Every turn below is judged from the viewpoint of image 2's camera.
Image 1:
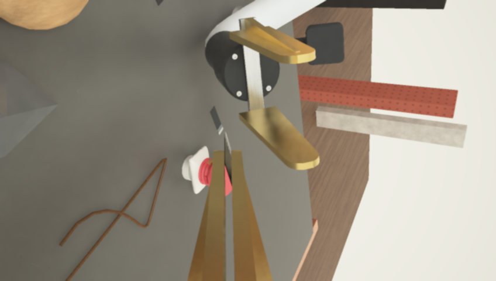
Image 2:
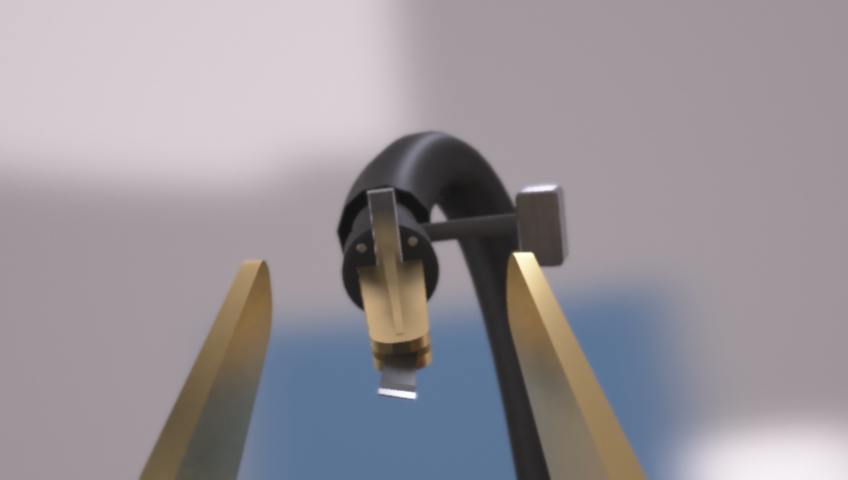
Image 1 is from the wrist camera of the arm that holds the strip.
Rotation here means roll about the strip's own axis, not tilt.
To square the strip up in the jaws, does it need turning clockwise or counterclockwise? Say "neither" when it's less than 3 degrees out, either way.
Counterclockwise
